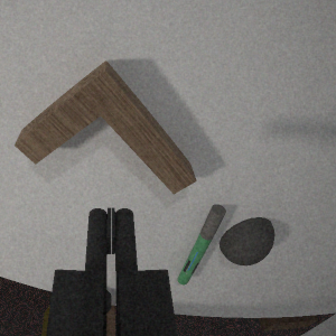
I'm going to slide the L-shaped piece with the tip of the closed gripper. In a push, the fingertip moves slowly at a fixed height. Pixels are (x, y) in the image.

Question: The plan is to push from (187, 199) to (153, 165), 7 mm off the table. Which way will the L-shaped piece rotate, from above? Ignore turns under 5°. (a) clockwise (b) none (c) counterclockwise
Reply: b
